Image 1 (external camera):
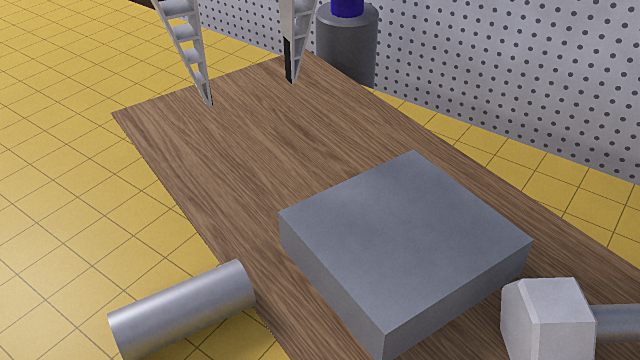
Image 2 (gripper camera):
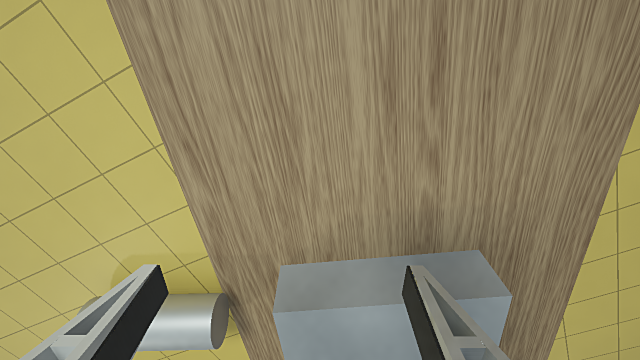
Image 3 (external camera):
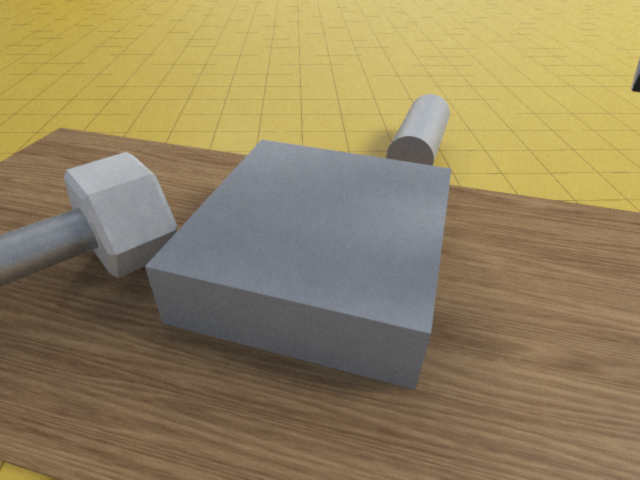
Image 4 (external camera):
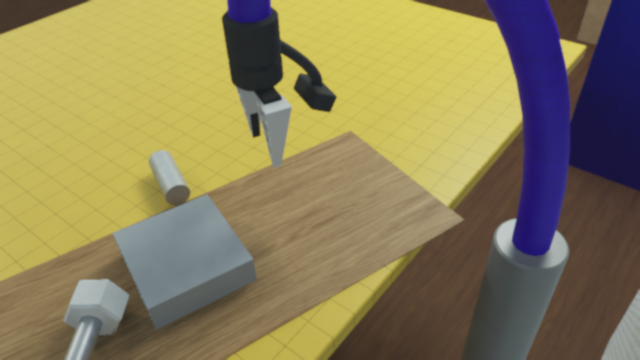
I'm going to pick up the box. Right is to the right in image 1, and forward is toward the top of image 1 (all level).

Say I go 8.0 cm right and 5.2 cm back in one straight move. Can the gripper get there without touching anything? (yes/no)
yes
